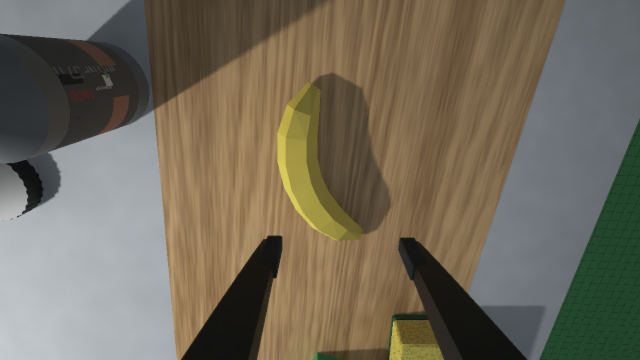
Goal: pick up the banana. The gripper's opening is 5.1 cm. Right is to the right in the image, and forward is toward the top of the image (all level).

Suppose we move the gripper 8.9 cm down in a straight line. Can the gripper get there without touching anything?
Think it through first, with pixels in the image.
Path of the gripper's tip: [340, 243] to [333, 174]
Height above the table: 13.2 cm to 4.3 cm
Nothing is in the way.
Answer: Yes.
